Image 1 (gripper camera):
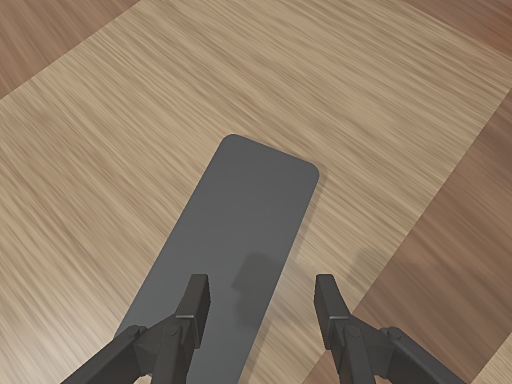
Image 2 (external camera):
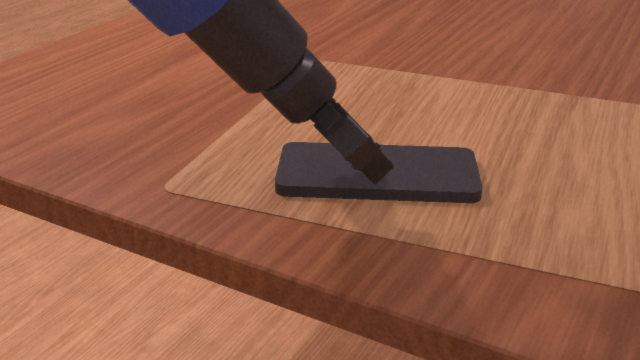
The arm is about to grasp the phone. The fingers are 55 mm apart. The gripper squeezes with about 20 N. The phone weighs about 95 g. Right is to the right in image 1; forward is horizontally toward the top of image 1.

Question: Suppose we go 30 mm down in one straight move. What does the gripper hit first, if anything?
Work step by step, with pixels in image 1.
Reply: Path of the gripper's tip: (261, 288) to (261, 285)
Height above the table: 35 mm to 5 mm
After 19 mm, a finger hits the phone at (215, 298).
Answer: The phone
